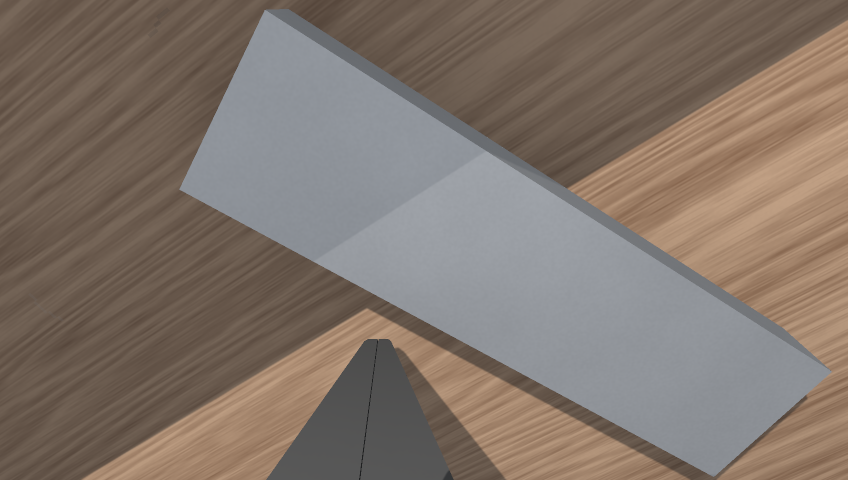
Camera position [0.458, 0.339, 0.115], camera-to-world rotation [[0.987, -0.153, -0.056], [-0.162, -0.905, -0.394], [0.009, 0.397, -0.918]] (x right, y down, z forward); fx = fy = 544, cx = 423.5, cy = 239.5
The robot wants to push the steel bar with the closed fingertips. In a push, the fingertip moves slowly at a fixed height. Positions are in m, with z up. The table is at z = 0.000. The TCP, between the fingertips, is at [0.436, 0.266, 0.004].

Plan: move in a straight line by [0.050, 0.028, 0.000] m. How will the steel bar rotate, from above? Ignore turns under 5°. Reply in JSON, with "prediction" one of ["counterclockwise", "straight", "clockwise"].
{"prediction": "clockwise"}
